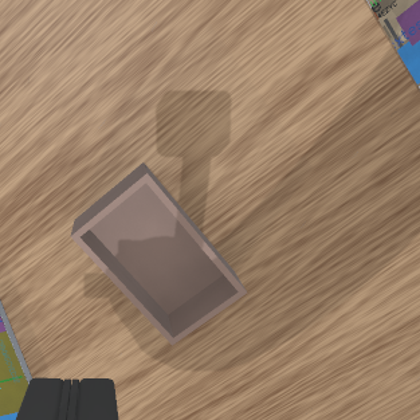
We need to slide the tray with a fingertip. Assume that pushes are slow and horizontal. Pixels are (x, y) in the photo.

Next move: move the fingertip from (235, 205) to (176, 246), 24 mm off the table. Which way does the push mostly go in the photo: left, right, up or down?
left

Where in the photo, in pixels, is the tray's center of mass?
(157, 252)

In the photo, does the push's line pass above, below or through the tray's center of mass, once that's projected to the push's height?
Through it

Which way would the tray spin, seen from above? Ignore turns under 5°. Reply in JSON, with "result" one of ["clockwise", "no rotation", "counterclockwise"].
{"result": "no rotation"}
